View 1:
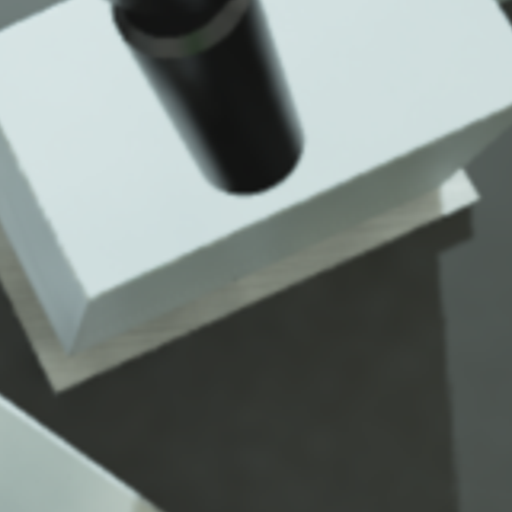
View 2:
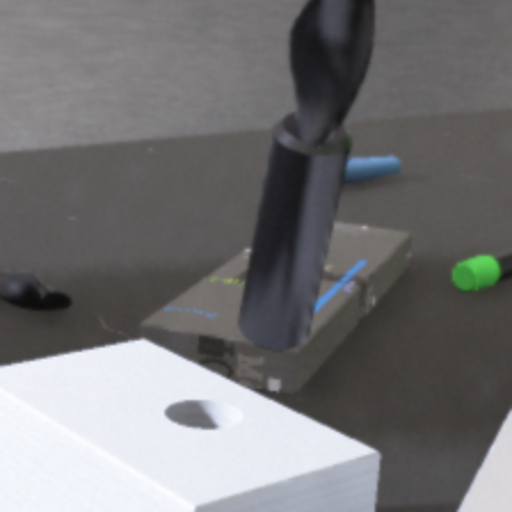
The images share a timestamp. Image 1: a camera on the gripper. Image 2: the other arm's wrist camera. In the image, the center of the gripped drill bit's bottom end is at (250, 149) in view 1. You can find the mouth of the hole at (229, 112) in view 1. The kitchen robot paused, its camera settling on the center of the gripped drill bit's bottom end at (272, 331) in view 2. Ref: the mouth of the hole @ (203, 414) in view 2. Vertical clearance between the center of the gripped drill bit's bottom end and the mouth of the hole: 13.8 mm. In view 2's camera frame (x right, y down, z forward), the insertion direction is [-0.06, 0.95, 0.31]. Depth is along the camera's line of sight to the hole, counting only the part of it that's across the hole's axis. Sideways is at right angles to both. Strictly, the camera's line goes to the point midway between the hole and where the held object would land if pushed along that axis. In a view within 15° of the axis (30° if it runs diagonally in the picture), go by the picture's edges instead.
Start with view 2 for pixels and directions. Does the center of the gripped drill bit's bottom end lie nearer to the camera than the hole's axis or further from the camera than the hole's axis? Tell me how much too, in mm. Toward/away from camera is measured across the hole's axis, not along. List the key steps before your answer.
View 2: lower end at (272, 331), hole at (203, 414)
View 1: lower end at (250, 149), hole at (229, 112)
Let g be the gap along the axis, d the offset away from view 2's camera, and s the offset to the right in view 2
s ≈ 10.0 mm
In view 2 it looks 13.4 mm out along the axis: 0.93 g + 0.37 d - 0.01 s = 13.4
In view 1 it looks 3.8 mm across the axis (right is positive): 0.98 d + 0.18 s = 3.8
Solving: g = 13.7 mm, d = 2.0 mm
Answer: further, 2.0 mm
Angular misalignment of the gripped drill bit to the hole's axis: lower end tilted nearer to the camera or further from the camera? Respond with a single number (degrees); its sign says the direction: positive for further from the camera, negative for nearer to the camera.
20
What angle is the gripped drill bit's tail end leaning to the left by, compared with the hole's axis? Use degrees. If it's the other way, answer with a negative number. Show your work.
Lower end at (272, 331)
50 mm back along its center line: (331, 41)
If it were straight, that would be at (297, 3)
The difference has a component of 31.3 px to the right
At about 7.23 px/mm, that's 31.3 / 7.23 = 4.3 mm
Its tail end leans asin(4.3 / 50) = 5° that way, so its lower end points to the left
Answer: -5
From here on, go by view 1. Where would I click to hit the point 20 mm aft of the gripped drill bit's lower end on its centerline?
(215, 72)
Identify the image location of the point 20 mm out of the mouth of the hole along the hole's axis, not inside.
(268, 35)
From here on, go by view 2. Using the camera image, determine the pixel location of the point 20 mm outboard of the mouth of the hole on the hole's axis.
(210, 293)
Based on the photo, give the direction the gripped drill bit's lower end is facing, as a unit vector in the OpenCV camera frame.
[-0.12, 0.78, 0.62]
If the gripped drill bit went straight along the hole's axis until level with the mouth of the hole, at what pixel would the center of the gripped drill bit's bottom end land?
(266, 414)
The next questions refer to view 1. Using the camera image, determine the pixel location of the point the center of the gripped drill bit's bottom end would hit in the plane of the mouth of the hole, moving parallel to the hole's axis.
(224, 192)
